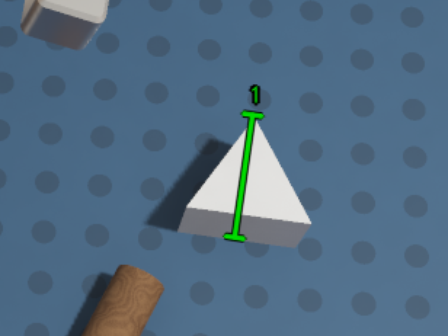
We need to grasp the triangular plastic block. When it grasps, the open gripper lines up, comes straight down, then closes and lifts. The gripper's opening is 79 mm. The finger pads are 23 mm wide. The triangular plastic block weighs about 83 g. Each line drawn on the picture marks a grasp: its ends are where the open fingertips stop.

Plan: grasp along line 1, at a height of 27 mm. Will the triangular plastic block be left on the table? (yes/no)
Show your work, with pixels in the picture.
Open fingertips: (234, 237) and (252, 114)
Way in: clear.
The fingers overlap it by 15 mm from their tips.
Width at the pads: 60 mm
Once gripped, the pads press on it head-on.
Weight: about 83 g
Center of mass: (244, 195), 10 mm horizontally from the middle of where it's gripped
The pads can hold that.
Answer: no
